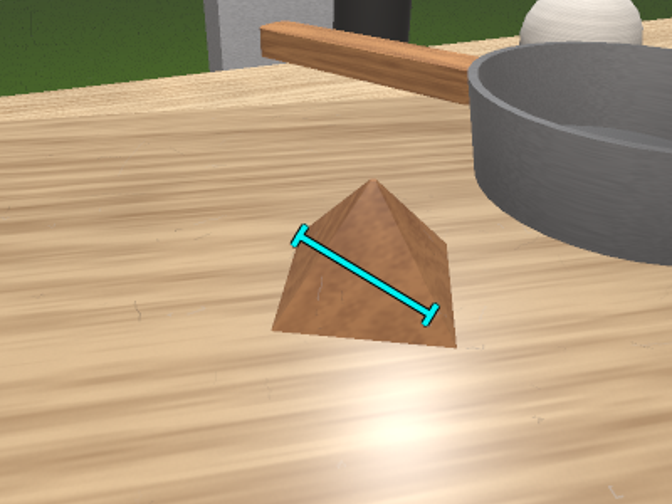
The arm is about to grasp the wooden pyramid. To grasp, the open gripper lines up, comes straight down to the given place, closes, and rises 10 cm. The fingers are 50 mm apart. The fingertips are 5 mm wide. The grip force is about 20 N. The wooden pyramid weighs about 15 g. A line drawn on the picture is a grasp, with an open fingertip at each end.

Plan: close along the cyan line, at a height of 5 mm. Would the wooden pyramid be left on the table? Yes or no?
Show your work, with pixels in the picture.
Open fingertips: [299, 235] and [430, 314]
Way in: a finger hits the wooden pyramid at [433, 300].
Answer: Yes
